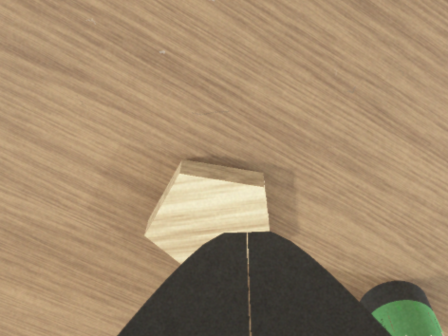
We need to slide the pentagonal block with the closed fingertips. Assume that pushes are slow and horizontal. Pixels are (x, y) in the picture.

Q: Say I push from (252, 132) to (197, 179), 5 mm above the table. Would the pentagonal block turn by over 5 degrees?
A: Yes.
